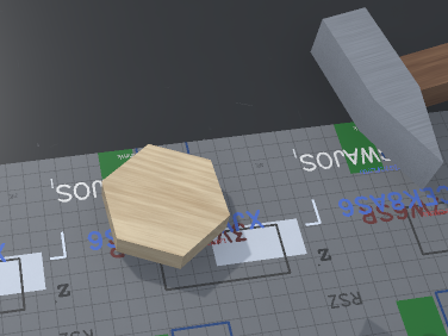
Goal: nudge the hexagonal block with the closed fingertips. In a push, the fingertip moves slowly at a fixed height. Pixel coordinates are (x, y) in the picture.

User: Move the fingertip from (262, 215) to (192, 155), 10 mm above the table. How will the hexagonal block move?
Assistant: It slides, and turns counterclockwise by about 25° (seen from above).
